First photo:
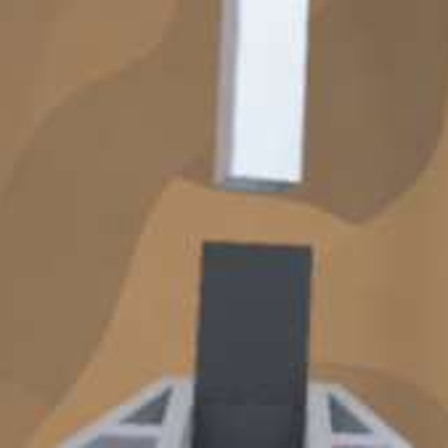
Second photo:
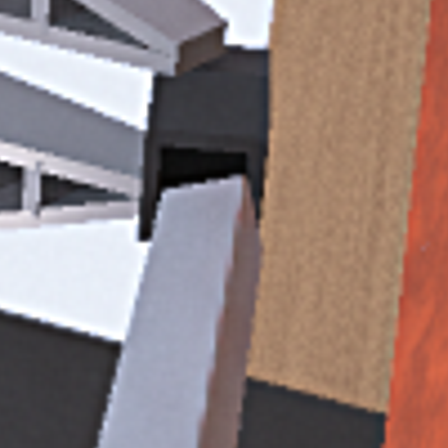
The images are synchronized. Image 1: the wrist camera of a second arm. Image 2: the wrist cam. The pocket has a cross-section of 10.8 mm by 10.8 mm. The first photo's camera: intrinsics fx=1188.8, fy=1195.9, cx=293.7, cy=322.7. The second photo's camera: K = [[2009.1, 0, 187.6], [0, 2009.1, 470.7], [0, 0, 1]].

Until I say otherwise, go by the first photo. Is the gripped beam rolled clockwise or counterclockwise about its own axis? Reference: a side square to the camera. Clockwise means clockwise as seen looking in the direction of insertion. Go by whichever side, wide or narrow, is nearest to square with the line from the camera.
Counterclockwise
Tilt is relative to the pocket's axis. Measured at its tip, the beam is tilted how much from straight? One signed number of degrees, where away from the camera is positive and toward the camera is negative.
+3°
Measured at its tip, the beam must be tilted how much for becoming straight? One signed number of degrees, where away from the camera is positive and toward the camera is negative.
-3°
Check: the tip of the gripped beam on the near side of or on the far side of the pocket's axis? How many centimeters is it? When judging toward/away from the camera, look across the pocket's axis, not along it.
Far side, 0.16 cm
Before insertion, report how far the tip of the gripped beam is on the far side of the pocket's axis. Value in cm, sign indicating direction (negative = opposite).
0.16
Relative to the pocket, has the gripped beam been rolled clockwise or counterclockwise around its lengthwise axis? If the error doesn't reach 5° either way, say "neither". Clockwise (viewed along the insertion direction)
Counterclockwise
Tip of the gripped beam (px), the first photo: (257, 184)
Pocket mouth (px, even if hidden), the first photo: (257, 252)
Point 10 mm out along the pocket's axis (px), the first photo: (261, 180)
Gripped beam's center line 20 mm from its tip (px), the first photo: (263, 42)
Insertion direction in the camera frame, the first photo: [-0.04, 0.99, -0.11]
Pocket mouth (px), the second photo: (201, 192)
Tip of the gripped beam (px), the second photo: (213, 223)
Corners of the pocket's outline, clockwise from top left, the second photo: (159, 145), (251, 153), (242, 237), (153, 229)
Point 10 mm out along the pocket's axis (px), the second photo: (199, 227)
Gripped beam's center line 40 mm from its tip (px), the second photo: (180, 390)
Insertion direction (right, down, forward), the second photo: [0.04, -0.52, 0.85]
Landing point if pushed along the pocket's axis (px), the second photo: (215, 188)
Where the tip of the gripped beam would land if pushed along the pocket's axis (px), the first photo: (253, 253)
